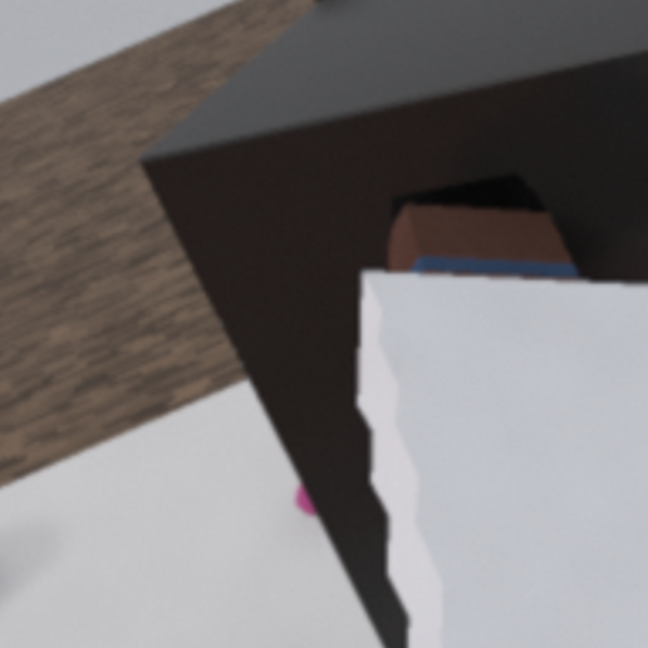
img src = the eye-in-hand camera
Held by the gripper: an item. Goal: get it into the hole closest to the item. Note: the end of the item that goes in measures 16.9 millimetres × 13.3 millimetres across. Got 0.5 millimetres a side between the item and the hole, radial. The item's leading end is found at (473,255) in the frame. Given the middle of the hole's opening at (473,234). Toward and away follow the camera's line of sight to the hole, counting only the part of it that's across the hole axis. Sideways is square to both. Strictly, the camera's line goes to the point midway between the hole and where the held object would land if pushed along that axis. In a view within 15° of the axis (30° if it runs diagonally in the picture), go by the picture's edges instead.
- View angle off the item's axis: 21 degrees
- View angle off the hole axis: 37 degrees
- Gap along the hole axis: 4.3 mm
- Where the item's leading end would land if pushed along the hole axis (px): (489,234)
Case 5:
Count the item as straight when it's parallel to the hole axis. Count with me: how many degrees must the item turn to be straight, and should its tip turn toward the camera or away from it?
26 degrees, toward the camera.
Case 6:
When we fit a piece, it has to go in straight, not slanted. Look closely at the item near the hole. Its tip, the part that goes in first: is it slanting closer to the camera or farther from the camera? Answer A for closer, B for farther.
B
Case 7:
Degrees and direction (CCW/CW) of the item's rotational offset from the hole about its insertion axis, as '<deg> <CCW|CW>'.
26 CW
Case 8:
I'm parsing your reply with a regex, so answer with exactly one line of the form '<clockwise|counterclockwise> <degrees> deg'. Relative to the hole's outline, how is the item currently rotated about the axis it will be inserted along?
clockwise 26 deg
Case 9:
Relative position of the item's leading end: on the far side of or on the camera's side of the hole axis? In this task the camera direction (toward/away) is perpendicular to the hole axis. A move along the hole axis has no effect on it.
Camera's side
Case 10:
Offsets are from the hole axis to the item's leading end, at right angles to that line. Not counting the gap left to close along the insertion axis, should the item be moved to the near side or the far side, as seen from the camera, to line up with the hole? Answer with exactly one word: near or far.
far
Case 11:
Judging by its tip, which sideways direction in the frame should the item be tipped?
Right
